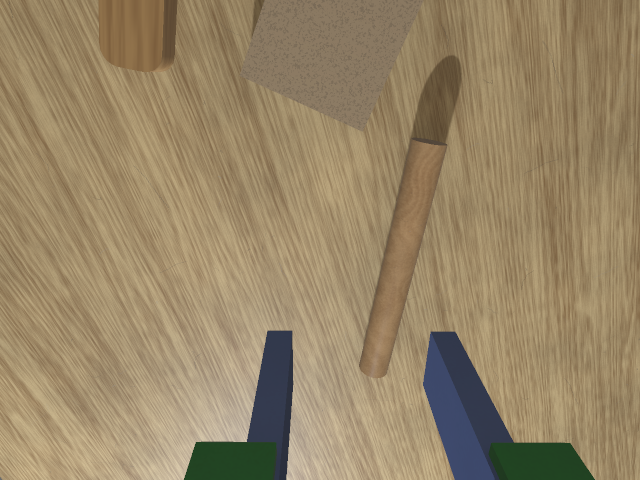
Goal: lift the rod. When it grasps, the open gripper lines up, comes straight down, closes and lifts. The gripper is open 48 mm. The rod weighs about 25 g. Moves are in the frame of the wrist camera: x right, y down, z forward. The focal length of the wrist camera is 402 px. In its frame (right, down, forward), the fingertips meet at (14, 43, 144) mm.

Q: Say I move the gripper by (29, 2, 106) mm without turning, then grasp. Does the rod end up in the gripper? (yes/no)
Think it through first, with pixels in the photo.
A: Open fingertips: (351, 310) and (427, 311)
Their height above the table: 7 mm
Way in: clear.
The fingers overlap it by 11 mm from their tips.
Width at the pads: 20 mm
Once gripped, the pads press on it head-on.
Weight: about 25 g
Center of mass: (397, 268), 31 mm horizontally from the middle of where it's gripped
The pads can hold that.
Answer: yes

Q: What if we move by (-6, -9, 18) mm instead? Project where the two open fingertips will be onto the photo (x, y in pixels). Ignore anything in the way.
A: (280, 323) and (399, 324)

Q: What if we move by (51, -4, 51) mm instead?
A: (406, 319) and (504, 320)

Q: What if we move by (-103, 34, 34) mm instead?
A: (65, 413) and (174, 413)

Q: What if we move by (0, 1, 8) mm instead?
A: (294, 353) and (421, 354)

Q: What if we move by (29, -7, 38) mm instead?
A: (363, 318) and (469, 319)

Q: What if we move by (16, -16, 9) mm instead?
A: (335, 309) and (461, 310)

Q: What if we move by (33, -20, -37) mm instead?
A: (405, 323) and (583, 324)
